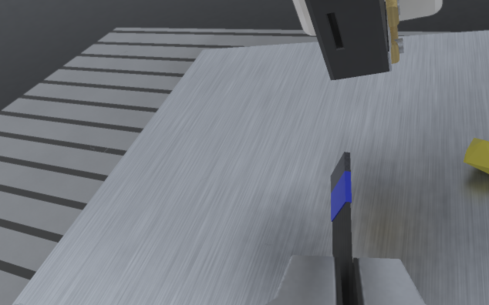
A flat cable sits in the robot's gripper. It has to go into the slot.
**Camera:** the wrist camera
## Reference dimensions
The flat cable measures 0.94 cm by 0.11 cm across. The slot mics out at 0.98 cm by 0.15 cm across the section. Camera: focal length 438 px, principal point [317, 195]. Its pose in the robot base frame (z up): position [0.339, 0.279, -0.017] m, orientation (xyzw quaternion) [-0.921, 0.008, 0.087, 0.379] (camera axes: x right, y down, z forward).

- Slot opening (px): [335, 32]
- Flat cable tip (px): [339, 164]
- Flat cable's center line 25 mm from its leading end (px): [342, 295]
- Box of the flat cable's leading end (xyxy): [330, 151, 350, 176]
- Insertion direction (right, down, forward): [0.02, -0.90, 0.44]
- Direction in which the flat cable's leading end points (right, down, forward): [0.00, -0.90, 0.44]
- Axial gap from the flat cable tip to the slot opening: 30 mm
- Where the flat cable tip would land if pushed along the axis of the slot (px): [338, 46]

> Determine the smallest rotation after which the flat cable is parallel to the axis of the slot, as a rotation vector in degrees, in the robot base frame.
[0, 0, -1]

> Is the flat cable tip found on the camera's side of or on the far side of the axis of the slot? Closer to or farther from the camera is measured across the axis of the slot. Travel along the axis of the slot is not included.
Far side

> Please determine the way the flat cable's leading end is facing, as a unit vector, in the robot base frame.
[0.01, 0.95, 0.32]

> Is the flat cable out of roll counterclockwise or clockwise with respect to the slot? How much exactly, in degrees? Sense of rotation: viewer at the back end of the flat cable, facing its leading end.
Clockwise, 28°

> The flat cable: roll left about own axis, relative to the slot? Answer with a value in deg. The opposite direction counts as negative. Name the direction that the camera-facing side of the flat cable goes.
-28

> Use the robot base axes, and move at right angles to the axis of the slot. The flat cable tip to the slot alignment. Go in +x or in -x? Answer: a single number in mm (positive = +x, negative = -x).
0

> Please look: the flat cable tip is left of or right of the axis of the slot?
Right

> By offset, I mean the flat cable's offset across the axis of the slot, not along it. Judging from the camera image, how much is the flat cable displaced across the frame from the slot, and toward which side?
1 mm toward the right

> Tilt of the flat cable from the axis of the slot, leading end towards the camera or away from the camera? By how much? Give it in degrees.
0°

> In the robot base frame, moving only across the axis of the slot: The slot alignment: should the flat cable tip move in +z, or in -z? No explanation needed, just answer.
+z

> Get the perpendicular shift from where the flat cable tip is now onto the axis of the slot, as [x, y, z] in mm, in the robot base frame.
[-0.2, -1.3, 3.8]
